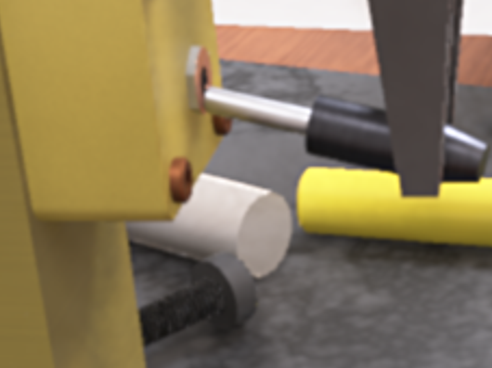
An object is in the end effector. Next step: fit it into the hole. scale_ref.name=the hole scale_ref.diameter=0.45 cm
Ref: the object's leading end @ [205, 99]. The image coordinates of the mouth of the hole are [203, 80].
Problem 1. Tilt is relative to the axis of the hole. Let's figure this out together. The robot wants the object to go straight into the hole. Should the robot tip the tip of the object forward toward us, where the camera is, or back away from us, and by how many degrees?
Forward toward us, 6 degrees.

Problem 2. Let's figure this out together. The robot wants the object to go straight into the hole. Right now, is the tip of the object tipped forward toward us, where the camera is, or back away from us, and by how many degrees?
Back away from us, 6 degrees.

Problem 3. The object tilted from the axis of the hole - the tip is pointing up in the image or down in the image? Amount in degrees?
12° up

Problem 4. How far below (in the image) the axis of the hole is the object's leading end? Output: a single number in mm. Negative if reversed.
2.7

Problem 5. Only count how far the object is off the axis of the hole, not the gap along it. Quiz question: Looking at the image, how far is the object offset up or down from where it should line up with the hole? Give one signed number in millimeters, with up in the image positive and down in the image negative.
-2.7 mm

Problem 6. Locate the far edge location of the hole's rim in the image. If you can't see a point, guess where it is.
[207, 80]

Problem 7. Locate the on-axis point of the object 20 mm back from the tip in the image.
[327, 127]

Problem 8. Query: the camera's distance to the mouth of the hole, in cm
25.5 cm

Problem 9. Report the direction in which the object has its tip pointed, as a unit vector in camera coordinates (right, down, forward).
[-0.94, -0.27, 0.23]

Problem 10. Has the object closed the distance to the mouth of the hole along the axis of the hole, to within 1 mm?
Yes

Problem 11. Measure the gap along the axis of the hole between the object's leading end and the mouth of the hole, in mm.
0.5

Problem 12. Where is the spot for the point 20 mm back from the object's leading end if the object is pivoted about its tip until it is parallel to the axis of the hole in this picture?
[333, 98]

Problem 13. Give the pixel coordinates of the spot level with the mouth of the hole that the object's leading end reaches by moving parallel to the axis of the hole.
[202, 99]

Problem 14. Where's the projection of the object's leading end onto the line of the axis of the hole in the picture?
[206, 80]
